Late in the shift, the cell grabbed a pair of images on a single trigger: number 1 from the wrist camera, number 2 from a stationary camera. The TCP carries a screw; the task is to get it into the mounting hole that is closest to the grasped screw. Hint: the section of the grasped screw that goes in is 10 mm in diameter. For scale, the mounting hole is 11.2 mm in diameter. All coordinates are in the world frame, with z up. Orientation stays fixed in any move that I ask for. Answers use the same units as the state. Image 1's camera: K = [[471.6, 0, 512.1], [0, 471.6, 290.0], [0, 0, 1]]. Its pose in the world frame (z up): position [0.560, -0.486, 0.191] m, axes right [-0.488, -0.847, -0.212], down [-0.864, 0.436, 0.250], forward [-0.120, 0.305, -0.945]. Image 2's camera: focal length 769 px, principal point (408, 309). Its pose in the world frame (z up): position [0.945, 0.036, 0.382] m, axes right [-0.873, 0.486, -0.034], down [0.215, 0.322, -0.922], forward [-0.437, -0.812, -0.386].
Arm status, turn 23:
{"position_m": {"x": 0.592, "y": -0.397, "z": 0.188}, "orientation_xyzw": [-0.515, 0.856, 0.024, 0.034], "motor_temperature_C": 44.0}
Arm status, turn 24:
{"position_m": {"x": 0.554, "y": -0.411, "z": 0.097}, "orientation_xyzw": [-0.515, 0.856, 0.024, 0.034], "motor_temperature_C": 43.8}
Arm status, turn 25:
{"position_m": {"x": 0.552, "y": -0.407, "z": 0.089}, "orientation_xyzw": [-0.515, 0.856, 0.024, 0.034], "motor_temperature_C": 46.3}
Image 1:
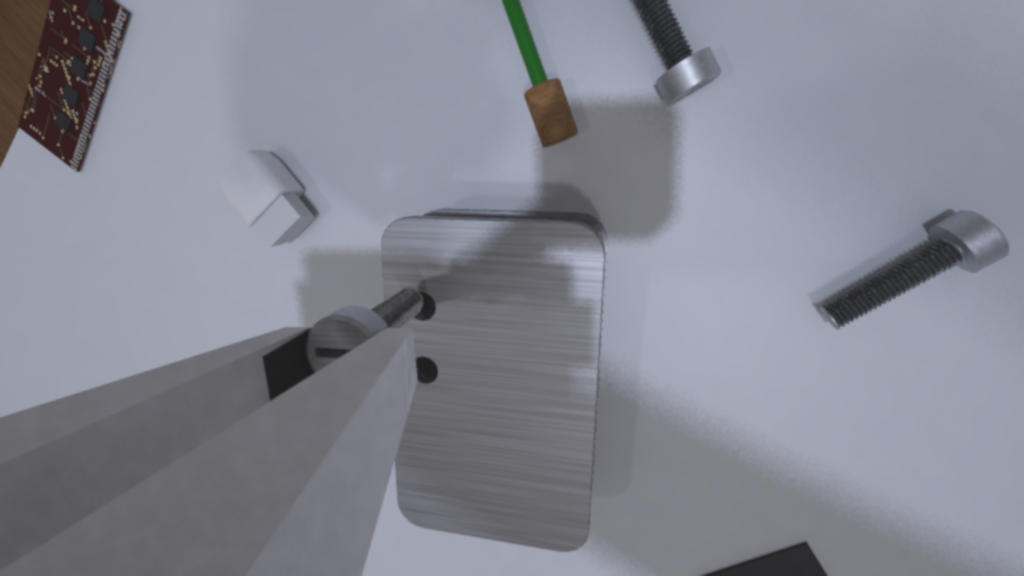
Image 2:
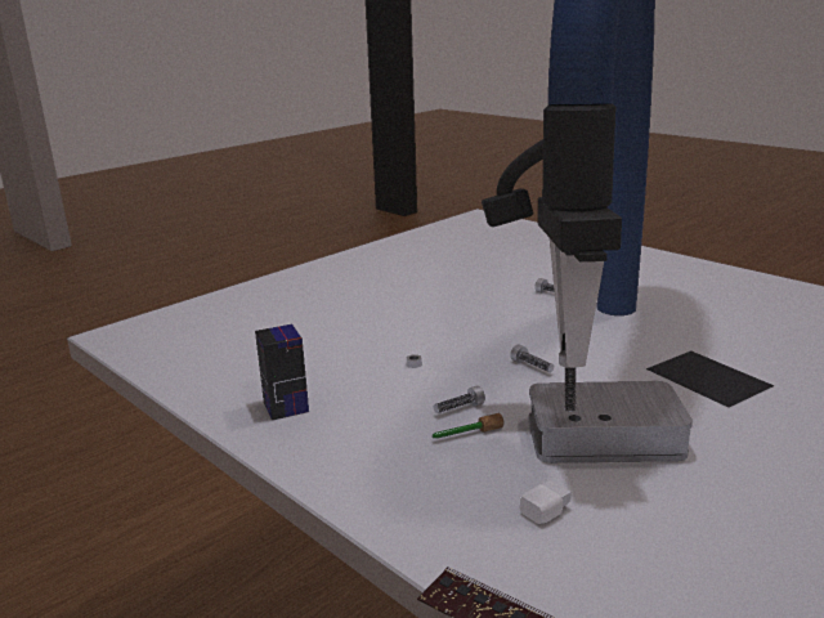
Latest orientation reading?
[-0.515, 0.856, 0.024, 0.034]
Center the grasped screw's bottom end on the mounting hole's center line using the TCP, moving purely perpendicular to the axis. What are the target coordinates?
{"x": 0.548, "y": -0.405, "z": 0.089}
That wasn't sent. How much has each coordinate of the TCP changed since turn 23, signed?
{"x": -0.040, "y": -0.010, "z": -0.099}
